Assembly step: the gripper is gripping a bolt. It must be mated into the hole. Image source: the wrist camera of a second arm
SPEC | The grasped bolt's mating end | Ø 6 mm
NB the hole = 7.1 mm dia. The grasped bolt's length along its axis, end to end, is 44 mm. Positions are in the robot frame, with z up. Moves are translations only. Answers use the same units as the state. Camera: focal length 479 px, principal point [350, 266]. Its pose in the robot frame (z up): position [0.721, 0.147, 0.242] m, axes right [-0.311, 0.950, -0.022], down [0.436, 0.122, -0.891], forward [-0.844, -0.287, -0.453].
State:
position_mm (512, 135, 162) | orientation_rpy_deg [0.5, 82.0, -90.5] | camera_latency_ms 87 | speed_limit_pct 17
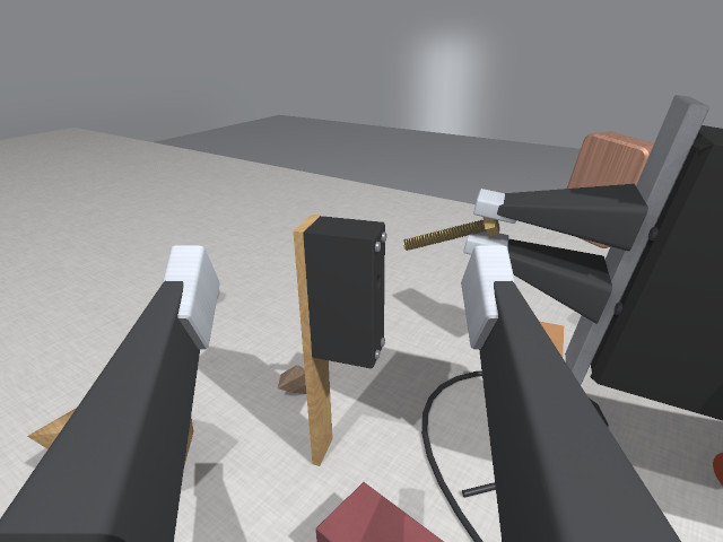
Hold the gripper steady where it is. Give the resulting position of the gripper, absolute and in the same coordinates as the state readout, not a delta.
(512, 135, 162)
